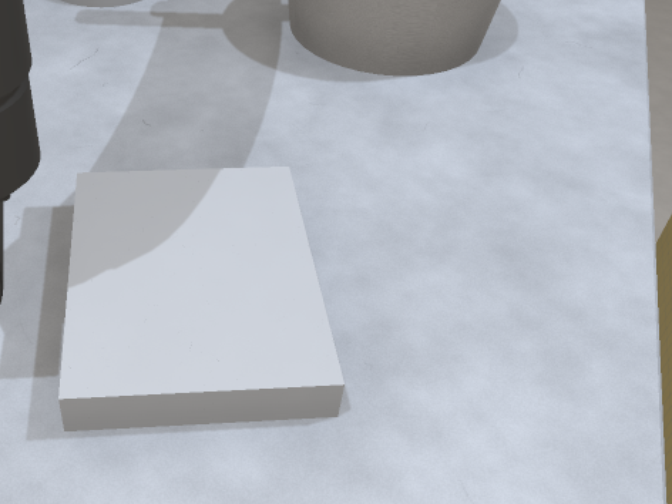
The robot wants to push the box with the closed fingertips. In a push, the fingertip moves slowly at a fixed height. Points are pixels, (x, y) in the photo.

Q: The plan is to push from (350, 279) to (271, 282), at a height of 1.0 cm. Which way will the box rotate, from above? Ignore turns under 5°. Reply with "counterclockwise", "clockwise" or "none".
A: none
